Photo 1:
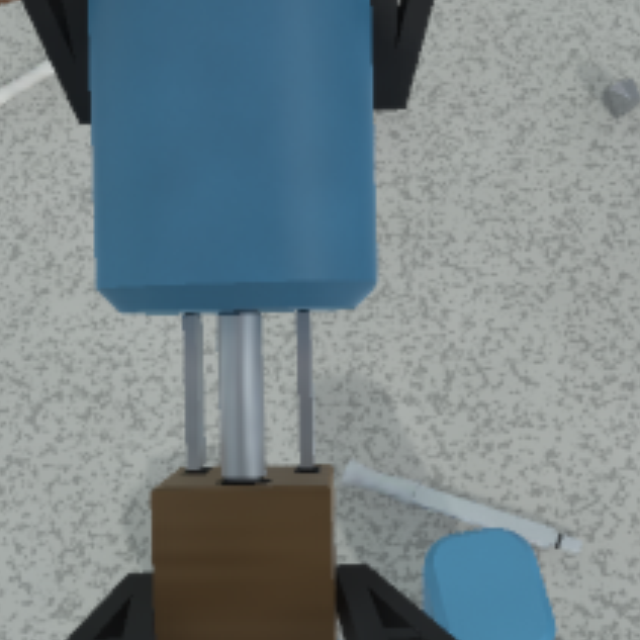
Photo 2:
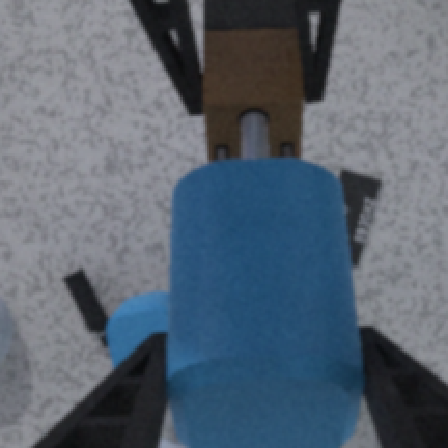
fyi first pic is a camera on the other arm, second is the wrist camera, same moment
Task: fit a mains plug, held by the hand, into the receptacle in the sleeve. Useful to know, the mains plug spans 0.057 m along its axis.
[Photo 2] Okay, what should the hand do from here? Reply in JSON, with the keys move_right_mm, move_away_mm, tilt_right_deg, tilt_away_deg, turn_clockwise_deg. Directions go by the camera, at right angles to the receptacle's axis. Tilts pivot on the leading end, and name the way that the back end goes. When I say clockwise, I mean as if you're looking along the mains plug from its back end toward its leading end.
{"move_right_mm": 0.0, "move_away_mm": 0.0, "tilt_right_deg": 0, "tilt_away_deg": 0, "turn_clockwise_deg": 0}
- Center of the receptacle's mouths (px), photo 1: (248, 475)
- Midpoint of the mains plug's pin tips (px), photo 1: (248, 473)
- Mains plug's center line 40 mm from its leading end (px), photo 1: (238, 109)
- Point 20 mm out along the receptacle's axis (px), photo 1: (243, 293)
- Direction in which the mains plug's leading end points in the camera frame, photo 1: [0.03, 1.00, 0.01]
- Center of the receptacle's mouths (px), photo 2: (254, 138)
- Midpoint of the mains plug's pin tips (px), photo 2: (254, 139)
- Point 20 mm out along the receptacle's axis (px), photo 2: (257, 225)
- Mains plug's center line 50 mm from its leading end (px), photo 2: (264, 383)
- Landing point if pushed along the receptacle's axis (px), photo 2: (254, 139)
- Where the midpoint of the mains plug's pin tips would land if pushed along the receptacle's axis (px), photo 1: (248, 475)
